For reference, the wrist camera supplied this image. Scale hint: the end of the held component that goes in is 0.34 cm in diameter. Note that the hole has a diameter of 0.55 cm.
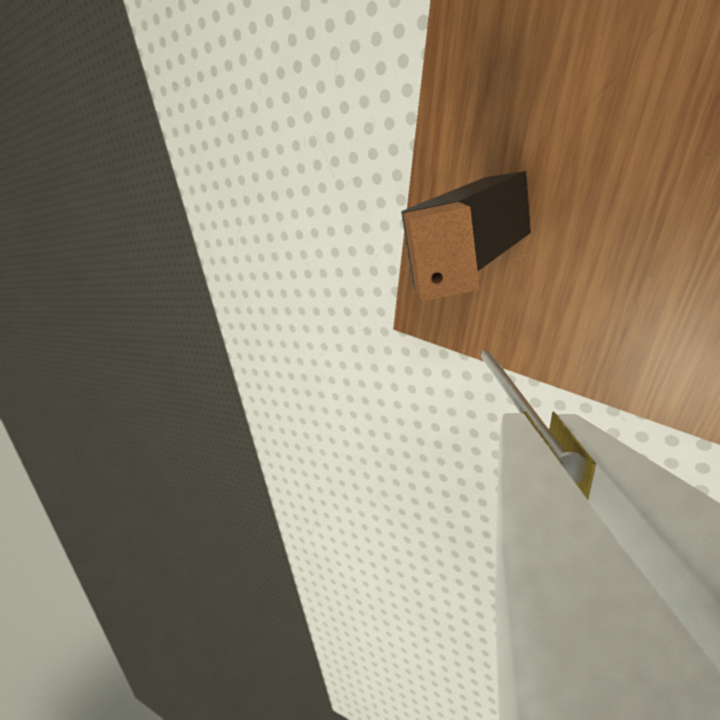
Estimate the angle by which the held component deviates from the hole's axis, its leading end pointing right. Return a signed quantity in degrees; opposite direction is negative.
0

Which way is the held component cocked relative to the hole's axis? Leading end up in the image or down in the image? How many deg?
0°

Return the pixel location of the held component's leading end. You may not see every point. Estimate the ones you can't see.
(482, 350)

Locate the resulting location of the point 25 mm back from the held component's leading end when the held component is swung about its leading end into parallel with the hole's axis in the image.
(504, 380)

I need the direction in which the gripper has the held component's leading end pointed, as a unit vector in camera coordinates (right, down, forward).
[-0.01, -0.36, 0.93]

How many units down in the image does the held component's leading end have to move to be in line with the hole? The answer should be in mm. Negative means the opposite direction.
-4.8

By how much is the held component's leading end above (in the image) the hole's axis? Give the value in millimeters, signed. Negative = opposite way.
-4.8

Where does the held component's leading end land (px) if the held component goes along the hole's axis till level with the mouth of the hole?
(438, 288)

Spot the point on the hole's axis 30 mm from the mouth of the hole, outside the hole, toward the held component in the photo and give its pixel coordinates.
(448, 293)

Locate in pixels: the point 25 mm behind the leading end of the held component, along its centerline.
(504, 380)

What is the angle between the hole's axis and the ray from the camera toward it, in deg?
16

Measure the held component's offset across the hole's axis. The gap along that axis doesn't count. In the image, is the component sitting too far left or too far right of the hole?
Right

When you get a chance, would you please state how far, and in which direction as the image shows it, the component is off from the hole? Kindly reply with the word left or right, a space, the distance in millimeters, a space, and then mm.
right 1.0 mm

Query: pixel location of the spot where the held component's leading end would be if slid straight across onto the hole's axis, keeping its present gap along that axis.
(481, 336)

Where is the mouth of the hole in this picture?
(437, 278)
